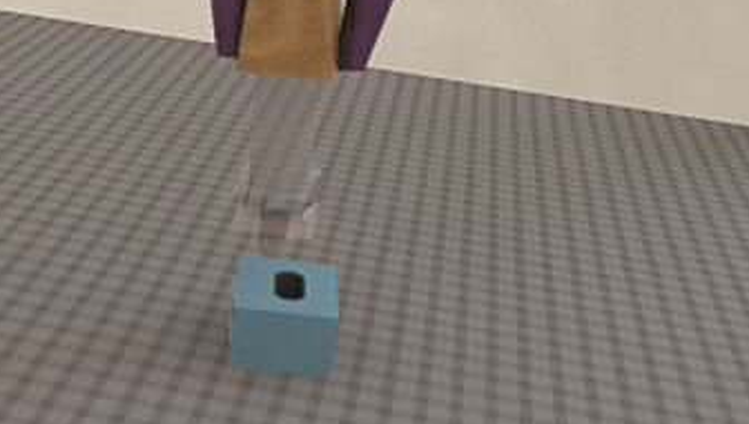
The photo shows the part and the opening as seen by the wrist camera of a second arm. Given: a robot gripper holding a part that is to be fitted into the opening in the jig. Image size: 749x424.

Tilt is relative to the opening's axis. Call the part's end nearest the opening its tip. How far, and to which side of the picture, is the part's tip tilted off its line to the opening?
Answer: 2° to the right

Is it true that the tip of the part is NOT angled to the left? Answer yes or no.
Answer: yes

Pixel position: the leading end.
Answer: (273, 244)

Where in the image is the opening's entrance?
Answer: (289, 285)

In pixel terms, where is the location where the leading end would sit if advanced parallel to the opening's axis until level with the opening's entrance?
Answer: (269, 277)

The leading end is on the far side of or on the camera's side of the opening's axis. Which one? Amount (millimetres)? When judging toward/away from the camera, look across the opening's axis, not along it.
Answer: Far side, 3 mm

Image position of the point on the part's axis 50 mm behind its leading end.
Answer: (291, 51)

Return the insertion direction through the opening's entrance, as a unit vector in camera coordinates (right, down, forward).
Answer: [-0.09, 0.85, 0.52]

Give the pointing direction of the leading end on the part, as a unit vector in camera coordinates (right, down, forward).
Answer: [-0.05, 0.84, 0.54]

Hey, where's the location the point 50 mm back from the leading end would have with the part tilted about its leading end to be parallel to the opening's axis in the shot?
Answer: (299, 51)

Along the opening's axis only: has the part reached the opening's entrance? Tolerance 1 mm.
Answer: No

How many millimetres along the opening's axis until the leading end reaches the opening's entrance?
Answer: 9 mm

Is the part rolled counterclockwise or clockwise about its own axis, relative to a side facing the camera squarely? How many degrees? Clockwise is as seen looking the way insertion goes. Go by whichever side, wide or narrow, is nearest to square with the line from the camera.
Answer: Clockwise, 5°

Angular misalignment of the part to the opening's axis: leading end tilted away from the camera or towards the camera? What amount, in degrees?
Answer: Away, 1°

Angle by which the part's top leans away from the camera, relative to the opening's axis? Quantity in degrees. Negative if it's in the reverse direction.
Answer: -1

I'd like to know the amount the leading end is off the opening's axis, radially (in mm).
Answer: 6 mm
